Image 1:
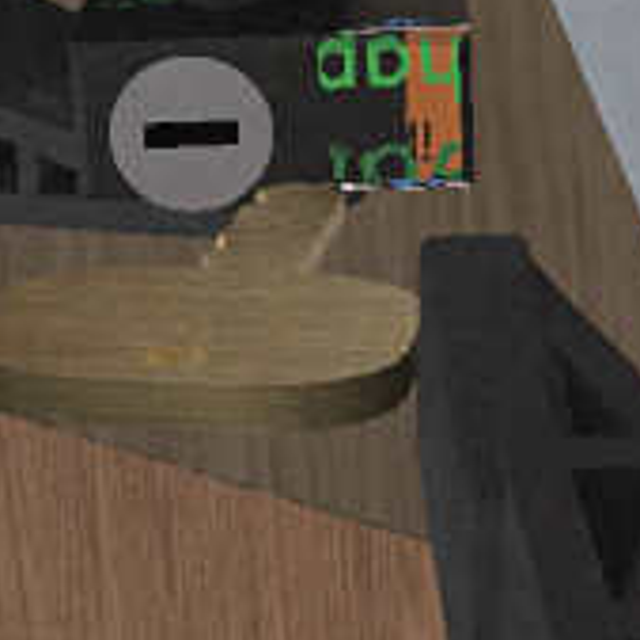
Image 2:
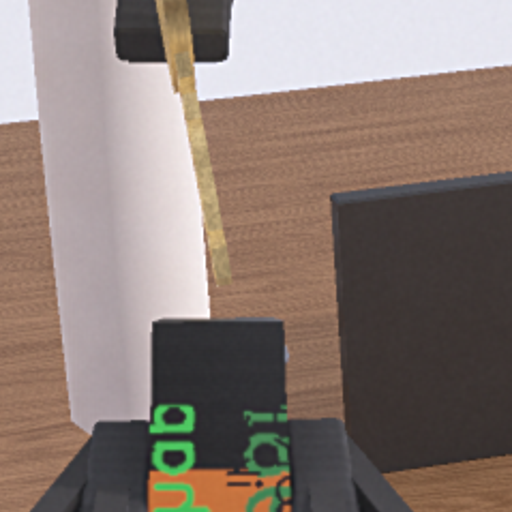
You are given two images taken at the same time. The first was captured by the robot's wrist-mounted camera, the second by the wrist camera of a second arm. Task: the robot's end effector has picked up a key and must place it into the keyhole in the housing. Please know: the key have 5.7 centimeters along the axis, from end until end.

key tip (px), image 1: (303, 195)
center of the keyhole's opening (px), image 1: (191, 134)
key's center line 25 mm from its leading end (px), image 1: (248, 272)
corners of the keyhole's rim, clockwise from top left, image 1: (142, 123), (238, 119), (239, 144), (144, 148)
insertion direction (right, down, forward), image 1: [0.00, -0.29, 0.96]
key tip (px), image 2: (224, 281)
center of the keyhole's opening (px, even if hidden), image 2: (227, 357)
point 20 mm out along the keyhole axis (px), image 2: (225, 203)
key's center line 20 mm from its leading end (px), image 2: (196, 133)
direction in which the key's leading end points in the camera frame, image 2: [0.18, 0.90, -0.41]
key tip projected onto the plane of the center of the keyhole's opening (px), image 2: (225, 396)
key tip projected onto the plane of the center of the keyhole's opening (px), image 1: (304, 127)

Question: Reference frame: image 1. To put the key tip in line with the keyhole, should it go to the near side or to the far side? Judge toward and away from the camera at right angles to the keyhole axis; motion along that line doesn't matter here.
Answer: far side

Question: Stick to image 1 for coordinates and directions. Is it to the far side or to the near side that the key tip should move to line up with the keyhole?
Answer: far side

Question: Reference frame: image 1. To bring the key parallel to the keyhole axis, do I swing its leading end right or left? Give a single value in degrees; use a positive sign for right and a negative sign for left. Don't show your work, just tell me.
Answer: -8.9

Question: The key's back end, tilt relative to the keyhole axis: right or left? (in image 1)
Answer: left

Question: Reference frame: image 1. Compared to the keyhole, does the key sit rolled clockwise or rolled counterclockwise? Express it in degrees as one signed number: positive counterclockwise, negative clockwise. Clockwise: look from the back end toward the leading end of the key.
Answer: -2.4

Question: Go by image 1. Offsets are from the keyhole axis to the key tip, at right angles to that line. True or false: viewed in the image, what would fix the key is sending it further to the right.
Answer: False

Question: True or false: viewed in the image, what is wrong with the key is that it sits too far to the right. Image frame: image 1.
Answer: True

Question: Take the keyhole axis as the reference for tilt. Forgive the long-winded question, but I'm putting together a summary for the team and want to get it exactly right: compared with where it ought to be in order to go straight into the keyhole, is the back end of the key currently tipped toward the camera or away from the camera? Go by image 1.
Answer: Toward

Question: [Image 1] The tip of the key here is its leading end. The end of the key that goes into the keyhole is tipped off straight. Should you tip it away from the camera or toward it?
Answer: toward
